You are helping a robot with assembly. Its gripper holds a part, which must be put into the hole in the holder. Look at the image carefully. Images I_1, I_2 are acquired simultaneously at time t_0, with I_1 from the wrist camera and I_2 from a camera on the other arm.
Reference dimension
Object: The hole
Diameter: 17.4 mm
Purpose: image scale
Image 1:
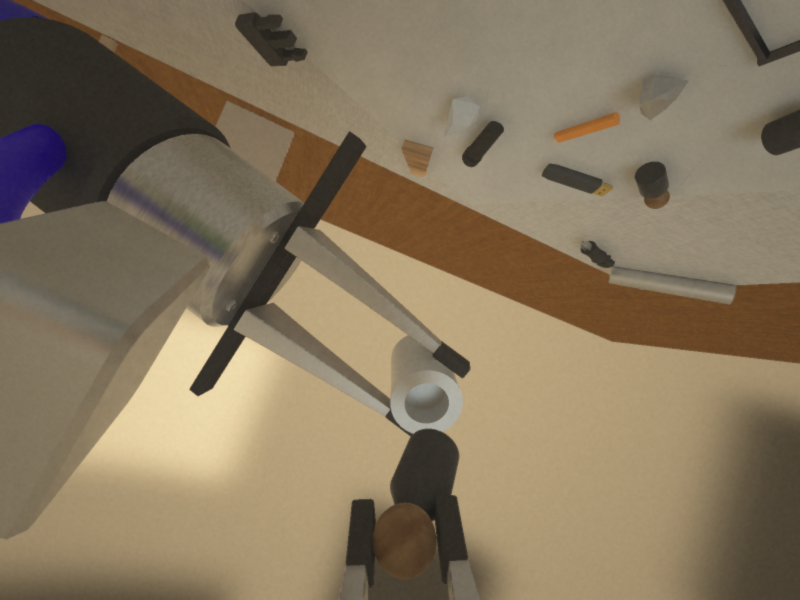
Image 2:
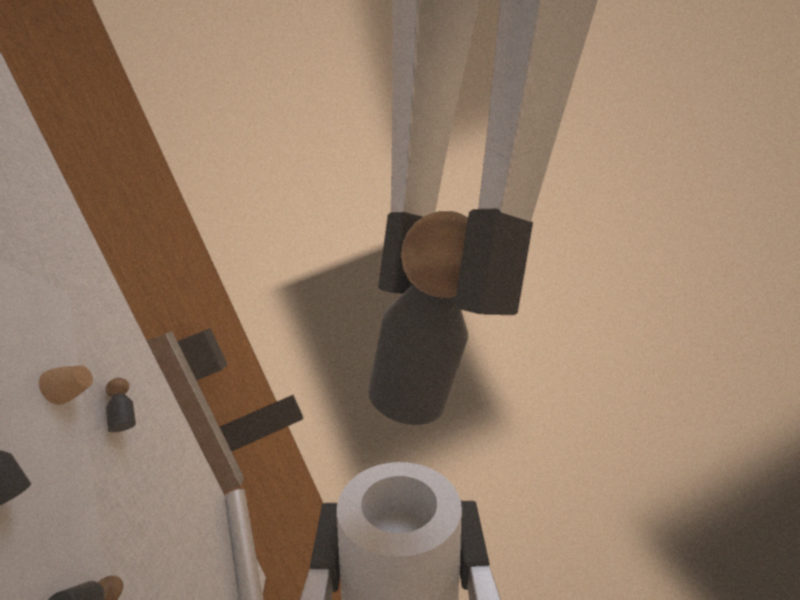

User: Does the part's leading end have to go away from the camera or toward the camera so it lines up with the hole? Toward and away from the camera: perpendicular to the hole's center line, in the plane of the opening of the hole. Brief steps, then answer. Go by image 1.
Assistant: Image 1: leading end at [433, 450], hole at [426, 403]
Image 2: leading end at [406, 396], hole at [399, 501]
Let g be the gap along the axis, d the offset away from image 1's camera, and s the offset to the right in image 1
s ≈ -0.5 mm
In image 1 it looks 14.7 mm out along the axis: 0.51 g + 0.86 d = 14.7
In image 2 it looks 19.9 mm out along the axis: 0.76 g + 0.46 d + 0.47 s = 19.9
Solving: g = 25.2 mm, d = 2.2 mm
Answer: Toward
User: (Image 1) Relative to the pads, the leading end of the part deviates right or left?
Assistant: Right
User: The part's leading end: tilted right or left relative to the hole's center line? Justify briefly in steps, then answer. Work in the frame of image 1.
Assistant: Leading end at [433, 450]
30 mm back along its center line: [407, 528]
If it were straight, that would be at [446, 530]
The difference has a component of 37.8 px left
At about 4.06 px/mm, that's 37.8 / 4.06 = 9.3 mm
Its back end leans asin(9.3 / 30) = 18° that way, so its leading end points right
Answer: Right
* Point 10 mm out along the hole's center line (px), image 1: [429, 418]
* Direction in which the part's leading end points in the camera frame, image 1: [0.29, -0.27, 0.92]
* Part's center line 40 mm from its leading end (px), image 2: [454, 216]
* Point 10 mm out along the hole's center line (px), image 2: [398, 463]
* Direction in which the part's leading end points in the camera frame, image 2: [-0.20, 0.88, 0.43]
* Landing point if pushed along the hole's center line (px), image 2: [407, 497]
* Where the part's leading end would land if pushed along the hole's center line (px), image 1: [426, 408]
